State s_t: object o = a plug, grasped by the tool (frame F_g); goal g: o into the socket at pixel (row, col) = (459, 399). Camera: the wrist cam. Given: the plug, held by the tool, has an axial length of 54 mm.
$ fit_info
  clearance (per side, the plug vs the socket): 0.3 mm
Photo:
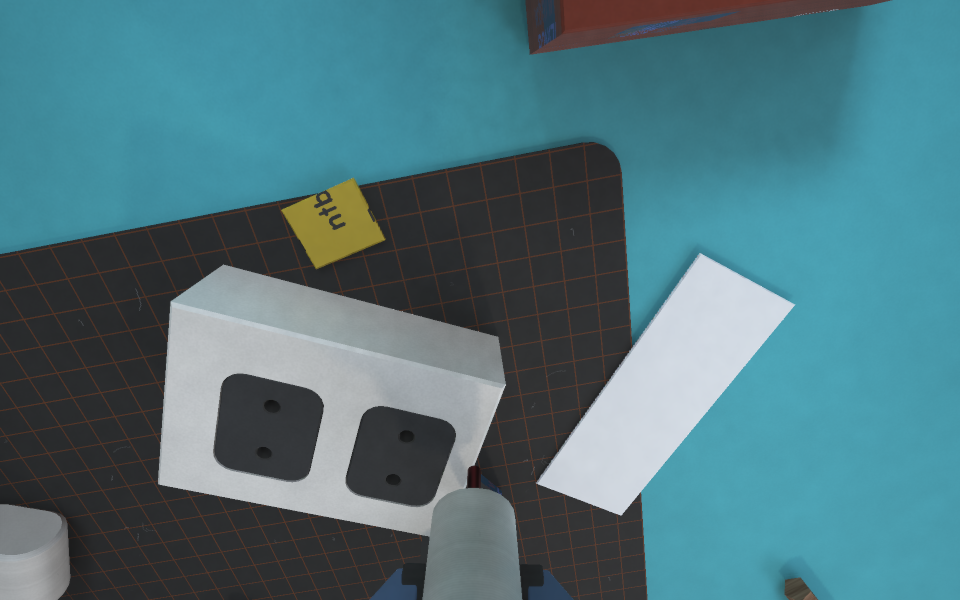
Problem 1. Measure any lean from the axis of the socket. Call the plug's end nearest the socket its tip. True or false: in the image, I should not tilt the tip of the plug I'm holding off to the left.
False

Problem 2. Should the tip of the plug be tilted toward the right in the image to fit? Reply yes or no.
no

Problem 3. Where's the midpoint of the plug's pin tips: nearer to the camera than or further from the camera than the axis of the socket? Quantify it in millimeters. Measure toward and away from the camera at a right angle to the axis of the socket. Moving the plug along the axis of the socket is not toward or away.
7.5 mm further

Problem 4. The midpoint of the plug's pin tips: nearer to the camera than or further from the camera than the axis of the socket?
Further

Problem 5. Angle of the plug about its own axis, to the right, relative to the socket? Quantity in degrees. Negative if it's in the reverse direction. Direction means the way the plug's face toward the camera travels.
-16

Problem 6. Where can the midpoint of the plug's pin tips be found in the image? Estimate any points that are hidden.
[473, 492]

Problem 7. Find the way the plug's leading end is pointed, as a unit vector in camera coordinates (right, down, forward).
[0.00, -0.38, 0.93]

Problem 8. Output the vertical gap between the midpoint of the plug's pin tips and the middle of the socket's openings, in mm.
5.8

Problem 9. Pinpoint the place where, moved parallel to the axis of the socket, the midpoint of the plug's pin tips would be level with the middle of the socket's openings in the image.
[473, 479]

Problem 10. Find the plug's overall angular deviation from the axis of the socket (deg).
2
